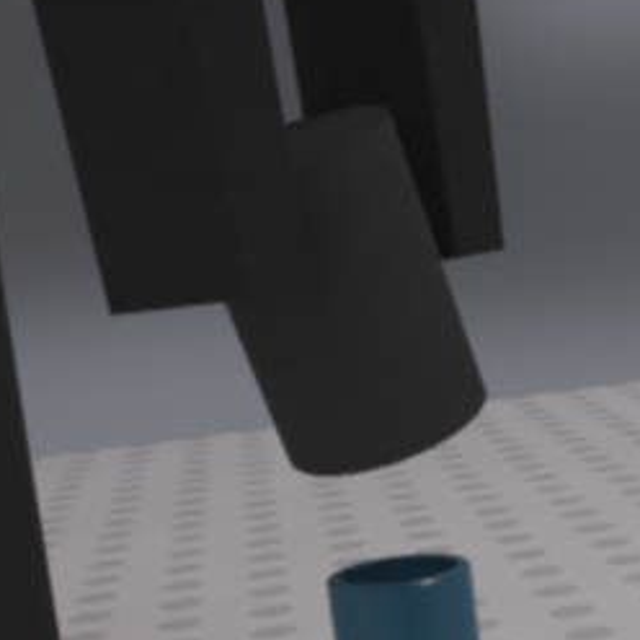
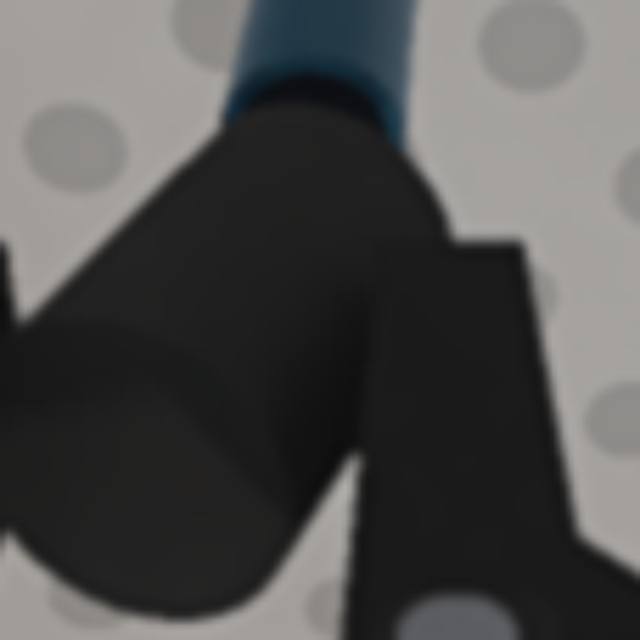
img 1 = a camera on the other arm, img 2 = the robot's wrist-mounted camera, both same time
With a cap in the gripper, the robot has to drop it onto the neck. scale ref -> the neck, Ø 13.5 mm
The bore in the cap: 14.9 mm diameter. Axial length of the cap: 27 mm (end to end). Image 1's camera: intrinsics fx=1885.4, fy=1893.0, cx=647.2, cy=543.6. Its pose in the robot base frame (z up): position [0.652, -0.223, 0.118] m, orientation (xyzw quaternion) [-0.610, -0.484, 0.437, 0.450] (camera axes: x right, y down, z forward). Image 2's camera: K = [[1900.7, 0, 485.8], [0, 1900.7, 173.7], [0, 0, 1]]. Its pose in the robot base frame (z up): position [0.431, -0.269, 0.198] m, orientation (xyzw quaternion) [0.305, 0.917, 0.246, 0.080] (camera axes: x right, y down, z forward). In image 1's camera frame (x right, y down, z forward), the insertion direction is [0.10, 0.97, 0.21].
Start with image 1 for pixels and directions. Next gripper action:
Swing the cap's rear end 13° to the right and 13° away from the viewer, pivoting on its leading end. Shift the cap 0.8 mm to the left and 1.2 mm toward the viewer. Then guide it straight on.
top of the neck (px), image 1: (398, 569)
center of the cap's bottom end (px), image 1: (388, 427)
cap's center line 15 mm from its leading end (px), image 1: (331, 276)
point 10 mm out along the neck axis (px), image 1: (385, 463)
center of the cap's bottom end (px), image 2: (318, 237)
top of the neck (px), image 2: (312, 140)
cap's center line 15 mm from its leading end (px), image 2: (221, 358)
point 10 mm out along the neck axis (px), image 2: (300, 214)
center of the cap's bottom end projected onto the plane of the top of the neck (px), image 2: (331, 139)
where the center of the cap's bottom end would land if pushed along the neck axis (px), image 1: (406, 566)
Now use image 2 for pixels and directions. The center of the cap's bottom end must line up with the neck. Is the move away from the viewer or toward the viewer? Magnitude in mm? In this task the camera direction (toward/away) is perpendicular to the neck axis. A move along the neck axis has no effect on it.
away, 0.3 mm
